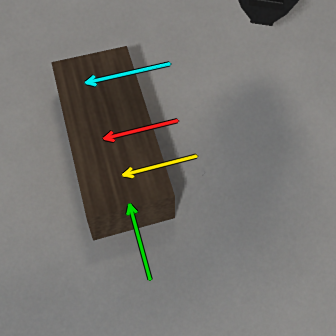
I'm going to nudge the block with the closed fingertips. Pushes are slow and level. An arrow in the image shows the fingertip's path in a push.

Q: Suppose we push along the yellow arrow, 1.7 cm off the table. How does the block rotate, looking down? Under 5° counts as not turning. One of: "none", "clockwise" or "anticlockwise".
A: clockwise
